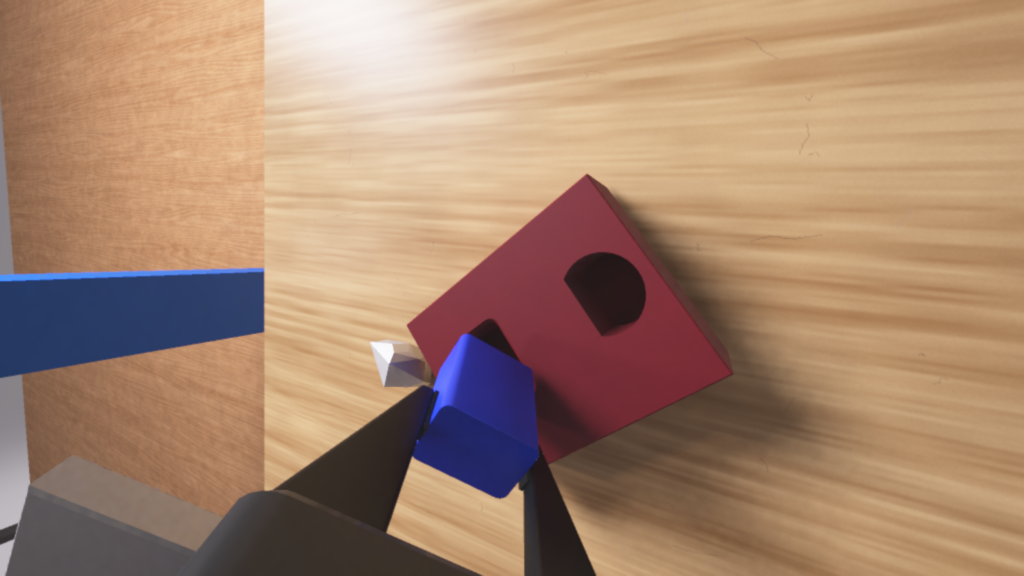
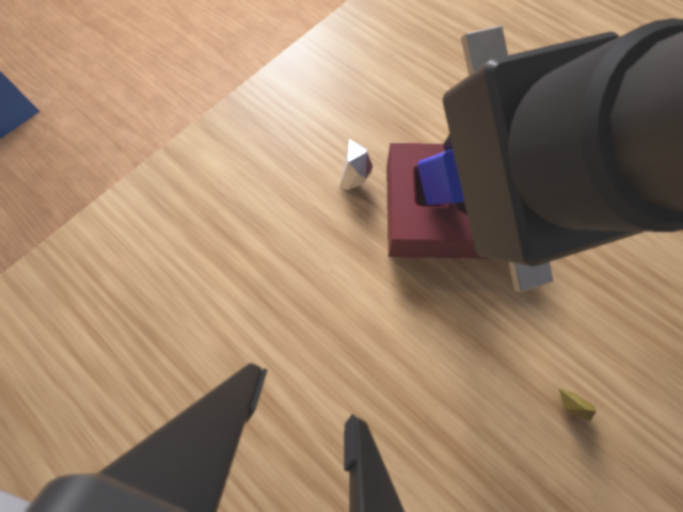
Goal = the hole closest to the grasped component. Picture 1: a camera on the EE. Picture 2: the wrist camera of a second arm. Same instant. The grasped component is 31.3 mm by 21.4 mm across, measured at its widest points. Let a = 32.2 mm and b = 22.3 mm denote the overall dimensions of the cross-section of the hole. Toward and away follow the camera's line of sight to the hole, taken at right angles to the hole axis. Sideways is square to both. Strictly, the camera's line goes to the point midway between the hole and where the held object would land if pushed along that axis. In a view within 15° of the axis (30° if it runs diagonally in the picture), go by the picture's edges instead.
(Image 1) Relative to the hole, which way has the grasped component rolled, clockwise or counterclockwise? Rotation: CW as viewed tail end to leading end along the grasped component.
counterclockwise
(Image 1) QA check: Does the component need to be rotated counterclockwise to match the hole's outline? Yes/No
No
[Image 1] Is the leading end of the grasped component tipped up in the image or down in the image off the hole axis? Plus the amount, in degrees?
up, 25 degrees
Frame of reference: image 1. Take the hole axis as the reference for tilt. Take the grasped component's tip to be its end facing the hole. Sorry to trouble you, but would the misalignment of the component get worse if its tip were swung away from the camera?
Yes
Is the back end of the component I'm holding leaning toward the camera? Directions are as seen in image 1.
Yes.
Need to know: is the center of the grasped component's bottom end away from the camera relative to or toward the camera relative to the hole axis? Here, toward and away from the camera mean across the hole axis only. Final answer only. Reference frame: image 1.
toward
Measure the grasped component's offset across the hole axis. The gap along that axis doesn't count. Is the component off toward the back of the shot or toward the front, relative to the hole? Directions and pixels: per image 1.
Toward the front
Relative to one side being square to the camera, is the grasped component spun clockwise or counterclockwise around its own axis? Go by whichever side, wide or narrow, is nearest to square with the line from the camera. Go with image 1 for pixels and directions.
clockwise
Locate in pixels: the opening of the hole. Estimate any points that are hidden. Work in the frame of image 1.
(493, 367)
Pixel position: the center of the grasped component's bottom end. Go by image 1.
(486, 372)
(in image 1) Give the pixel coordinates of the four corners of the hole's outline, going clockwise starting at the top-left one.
(455, 346), (492, 319), (535, 389), (494, 414)
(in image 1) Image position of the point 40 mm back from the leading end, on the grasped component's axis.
(476, 446)
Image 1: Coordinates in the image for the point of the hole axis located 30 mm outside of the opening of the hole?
(450, 389)
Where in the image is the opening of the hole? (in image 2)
(431, 186)
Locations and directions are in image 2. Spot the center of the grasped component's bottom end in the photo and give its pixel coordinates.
(436, 180)
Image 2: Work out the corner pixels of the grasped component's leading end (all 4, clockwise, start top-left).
(416, 161), (445, 154), (455, 197), (427, 205)
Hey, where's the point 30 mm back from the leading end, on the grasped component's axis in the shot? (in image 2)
(454, 176)
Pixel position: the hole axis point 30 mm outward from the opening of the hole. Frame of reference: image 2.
(439, 161)
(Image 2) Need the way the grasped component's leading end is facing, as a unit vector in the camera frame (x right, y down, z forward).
[-0.17, -0.09, 0.98]
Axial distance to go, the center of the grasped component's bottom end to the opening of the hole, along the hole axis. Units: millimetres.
9.1 mm
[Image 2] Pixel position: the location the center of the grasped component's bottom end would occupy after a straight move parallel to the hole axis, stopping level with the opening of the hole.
(433, 186)
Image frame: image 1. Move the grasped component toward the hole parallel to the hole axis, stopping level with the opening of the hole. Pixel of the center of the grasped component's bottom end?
(497, 366)
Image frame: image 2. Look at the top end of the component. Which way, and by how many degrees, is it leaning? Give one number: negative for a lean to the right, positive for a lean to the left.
-19°
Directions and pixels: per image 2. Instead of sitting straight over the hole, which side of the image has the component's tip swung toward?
Left
